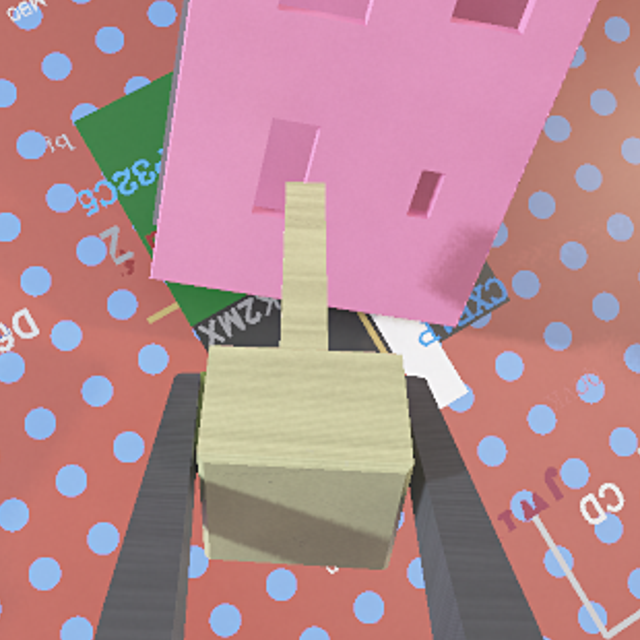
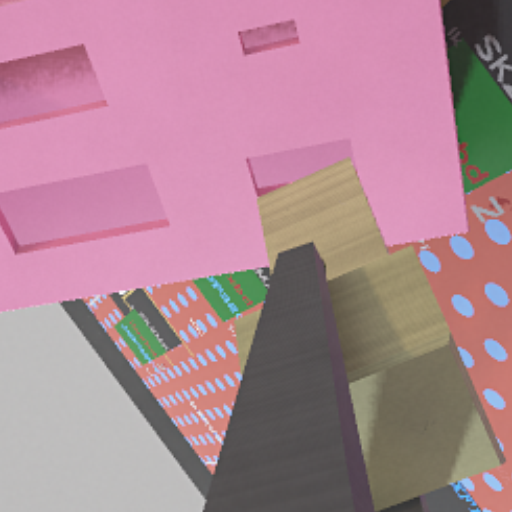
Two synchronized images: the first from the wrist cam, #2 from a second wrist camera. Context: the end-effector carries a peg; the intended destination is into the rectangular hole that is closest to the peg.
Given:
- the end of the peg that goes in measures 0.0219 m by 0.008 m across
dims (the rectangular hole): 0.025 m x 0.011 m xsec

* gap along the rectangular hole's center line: 16.5 mm
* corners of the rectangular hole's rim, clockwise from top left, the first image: (272, 117), (321, 126), (296, 220), (251, 213)
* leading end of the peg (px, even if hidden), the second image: (308, 189)
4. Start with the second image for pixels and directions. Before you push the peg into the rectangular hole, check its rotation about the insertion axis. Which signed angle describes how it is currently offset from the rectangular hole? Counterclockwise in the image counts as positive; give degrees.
+10°
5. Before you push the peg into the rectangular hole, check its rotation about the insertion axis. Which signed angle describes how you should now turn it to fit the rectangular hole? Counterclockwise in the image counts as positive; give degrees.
-10°
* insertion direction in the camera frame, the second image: [0.04, -0.59, 0.81]
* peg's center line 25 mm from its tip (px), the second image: (328, 256)
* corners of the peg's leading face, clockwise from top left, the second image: (261, 197), (346, 159), (355, 181), (272, 217)
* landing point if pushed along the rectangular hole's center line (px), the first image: (300, 183)
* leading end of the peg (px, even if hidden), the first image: (303, 220)
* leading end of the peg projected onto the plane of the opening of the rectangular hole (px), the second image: (308, 151)
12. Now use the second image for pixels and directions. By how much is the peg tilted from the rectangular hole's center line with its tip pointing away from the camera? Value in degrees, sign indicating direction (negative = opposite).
1
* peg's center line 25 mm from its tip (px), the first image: (302, 302)
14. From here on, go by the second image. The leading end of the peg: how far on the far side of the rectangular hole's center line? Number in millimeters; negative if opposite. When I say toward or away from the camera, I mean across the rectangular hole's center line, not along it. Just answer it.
-4.5
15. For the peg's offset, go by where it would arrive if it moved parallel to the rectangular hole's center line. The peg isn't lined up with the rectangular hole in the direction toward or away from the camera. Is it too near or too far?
Too near
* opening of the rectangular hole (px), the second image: (302, 168)
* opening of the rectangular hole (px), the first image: (285, 171)
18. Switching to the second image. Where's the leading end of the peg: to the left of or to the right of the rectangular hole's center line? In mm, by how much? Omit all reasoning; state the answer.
1.5 mm right
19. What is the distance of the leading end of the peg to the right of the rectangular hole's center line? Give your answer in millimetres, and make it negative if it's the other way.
1.5
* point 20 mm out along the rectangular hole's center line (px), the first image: (287, 216)
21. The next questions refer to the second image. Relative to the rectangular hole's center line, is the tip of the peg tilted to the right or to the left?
left
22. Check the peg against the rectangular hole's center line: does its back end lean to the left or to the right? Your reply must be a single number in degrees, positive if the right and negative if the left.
9
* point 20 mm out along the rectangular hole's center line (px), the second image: (302, 215)
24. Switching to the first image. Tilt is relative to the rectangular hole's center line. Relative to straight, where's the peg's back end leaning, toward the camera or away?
It's leaning away from the camera.
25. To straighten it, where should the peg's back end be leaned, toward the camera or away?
It should be leaned toward the camera.
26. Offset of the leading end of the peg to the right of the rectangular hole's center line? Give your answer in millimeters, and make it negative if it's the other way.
3.3
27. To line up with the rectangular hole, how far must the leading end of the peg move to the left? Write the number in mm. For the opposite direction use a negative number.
3.3
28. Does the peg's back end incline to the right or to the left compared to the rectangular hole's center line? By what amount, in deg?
3° left
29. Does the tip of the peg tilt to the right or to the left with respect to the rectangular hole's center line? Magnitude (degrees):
3° right
